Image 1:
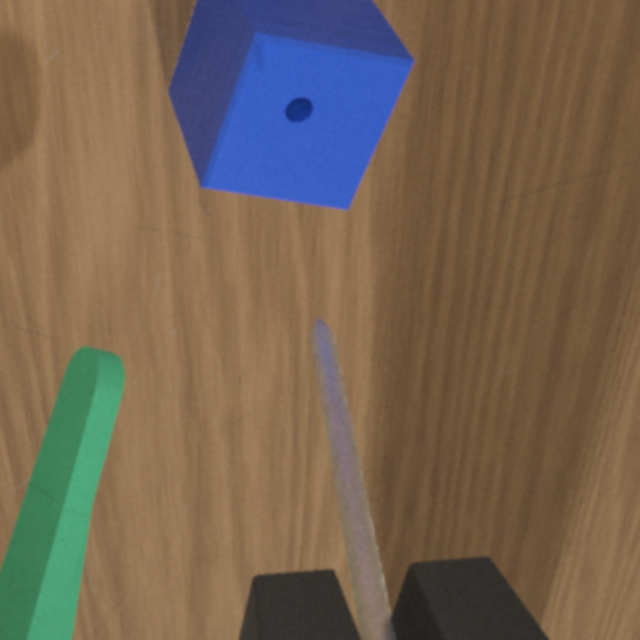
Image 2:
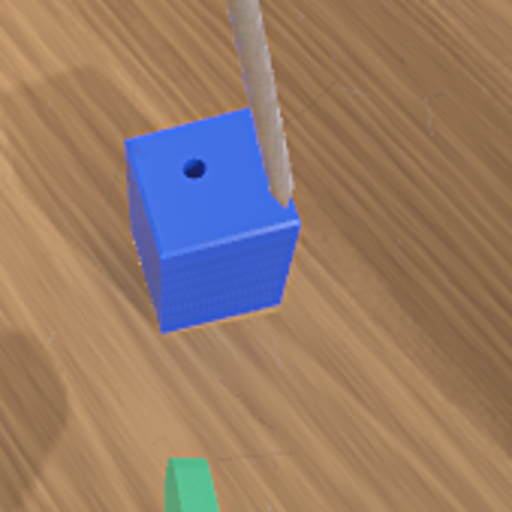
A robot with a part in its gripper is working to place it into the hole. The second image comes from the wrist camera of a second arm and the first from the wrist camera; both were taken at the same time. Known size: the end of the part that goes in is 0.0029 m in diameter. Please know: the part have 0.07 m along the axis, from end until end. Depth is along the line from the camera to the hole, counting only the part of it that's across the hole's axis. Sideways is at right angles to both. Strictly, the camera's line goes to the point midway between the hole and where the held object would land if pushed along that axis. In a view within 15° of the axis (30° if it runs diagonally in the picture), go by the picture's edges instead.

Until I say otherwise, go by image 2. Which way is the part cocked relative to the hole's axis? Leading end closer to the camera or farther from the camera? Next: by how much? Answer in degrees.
1° closer
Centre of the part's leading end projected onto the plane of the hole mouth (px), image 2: (271, 270)
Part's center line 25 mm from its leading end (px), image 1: (339, 429)
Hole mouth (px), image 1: (299, 110)
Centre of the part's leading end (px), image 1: (318, 318)

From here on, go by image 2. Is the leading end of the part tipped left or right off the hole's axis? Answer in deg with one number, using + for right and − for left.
13

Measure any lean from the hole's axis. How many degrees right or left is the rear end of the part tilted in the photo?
13° left.
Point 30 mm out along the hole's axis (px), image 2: (200, 25)
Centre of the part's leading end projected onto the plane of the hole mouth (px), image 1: (287, 244)

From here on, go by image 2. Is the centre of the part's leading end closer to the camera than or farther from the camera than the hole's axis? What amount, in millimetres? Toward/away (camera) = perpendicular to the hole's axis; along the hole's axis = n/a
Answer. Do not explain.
15.5 mm closer

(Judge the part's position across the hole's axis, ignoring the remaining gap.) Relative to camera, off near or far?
Near
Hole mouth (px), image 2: (194, 168)

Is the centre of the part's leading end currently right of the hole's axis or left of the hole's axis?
Right

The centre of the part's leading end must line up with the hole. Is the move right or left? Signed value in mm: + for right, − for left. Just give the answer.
-12.5
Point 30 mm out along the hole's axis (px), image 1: (365, 243)
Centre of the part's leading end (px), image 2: (285, 207)
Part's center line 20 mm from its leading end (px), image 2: (263, 102)

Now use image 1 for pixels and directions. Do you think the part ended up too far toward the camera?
No
